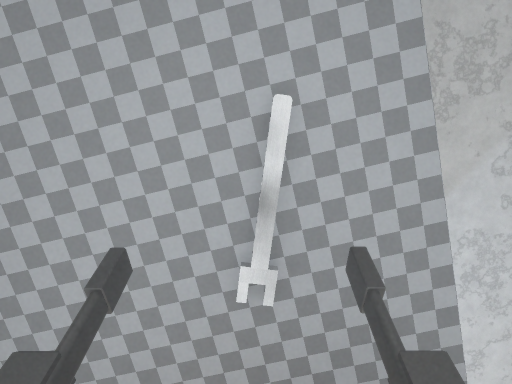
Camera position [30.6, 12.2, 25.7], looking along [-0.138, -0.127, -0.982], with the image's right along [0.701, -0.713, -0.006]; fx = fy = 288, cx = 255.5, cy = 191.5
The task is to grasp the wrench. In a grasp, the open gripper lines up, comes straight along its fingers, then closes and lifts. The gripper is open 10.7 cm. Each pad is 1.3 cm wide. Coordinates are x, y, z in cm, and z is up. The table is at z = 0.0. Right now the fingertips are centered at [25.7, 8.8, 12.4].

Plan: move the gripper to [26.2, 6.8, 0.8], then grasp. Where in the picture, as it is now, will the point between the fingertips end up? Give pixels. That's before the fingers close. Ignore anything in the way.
[265, 216]

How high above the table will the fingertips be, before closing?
0.8 cm

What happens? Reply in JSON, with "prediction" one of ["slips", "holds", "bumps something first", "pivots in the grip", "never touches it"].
{"prediction": "holds"}

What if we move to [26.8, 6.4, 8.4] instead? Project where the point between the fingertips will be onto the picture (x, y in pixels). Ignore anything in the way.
[281, 247]

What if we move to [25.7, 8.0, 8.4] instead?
[251, 241]

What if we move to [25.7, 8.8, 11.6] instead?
[239, 253]

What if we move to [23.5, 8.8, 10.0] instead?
[214, 267]

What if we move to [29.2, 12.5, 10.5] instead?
[235, 152]

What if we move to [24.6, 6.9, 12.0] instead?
[249, 295]

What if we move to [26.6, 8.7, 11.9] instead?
[251, 246]

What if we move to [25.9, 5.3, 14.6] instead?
[294, 330]
